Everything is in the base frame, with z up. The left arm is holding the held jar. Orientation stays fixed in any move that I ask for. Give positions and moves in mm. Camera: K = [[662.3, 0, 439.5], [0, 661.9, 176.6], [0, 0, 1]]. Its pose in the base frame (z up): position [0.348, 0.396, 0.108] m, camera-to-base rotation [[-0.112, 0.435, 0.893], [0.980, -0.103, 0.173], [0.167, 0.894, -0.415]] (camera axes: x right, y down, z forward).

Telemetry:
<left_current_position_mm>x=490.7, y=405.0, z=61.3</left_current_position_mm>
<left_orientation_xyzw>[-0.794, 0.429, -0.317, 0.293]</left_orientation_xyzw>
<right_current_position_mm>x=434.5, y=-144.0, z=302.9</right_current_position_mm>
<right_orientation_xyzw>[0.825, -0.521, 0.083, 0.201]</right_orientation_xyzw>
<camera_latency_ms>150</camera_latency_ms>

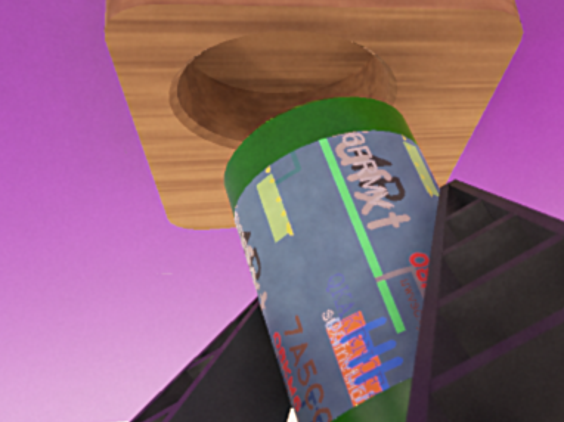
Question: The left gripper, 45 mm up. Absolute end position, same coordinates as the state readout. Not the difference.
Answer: x=490.7, y=405.0, z=106.3
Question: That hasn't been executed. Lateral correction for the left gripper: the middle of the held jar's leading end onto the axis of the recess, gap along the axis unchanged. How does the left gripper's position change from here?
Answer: x=-0.1, y=-5.7, z=0.0
